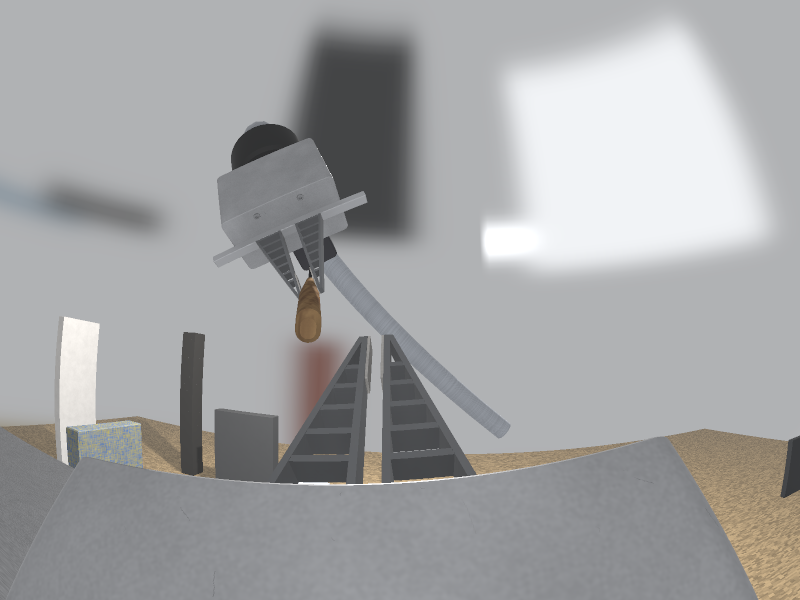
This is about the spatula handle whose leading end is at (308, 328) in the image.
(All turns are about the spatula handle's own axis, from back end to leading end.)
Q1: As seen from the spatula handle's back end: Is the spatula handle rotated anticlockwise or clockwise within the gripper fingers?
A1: anticlockwise
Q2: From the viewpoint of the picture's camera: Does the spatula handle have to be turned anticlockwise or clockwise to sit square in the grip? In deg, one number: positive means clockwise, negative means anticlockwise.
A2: -28
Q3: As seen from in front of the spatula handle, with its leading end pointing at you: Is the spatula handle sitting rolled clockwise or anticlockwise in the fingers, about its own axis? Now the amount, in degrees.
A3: clockwise, 28°
